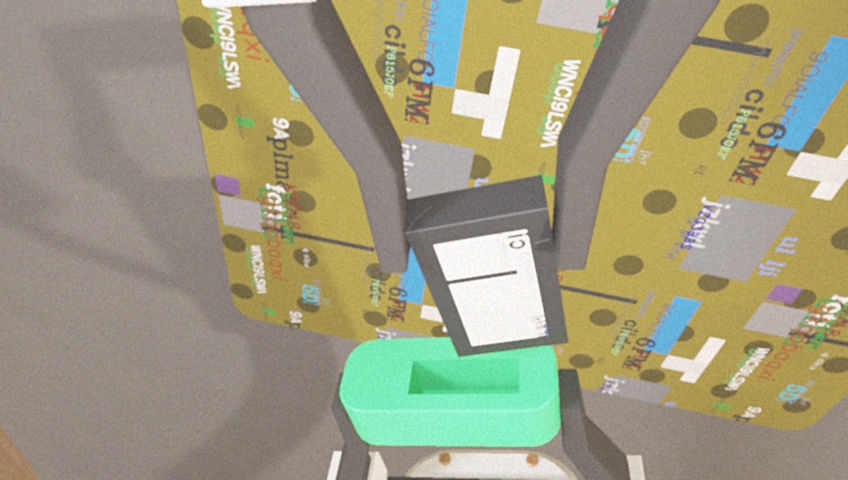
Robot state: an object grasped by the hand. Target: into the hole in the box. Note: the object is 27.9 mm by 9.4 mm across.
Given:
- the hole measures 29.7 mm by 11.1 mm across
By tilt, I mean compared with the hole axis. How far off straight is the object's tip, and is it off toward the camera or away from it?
6°, away from the camera
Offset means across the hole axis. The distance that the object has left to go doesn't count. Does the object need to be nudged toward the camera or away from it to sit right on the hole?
Toward it
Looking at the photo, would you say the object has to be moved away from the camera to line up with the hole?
No
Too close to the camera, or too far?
Too far.
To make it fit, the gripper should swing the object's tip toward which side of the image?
Left
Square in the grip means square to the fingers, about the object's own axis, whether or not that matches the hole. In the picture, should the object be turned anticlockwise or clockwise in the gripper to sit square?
clockwise
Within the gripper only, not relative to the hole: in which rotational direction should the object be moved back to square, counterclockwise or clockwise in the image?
Clockwise
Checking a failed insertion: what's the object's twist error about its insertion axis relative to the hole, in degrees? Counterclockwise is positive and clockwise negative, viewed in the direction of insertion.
5°
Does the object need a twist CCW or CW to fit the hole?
It needs a 5° twist CW.
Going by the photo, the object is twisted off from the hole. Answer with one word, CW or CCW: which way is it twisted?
CCW
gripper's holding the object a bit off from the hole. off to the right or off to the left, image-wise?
to the right
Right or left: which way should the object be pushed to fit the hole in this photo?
It should be pushed to the left.
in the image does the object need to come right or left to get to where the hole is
left
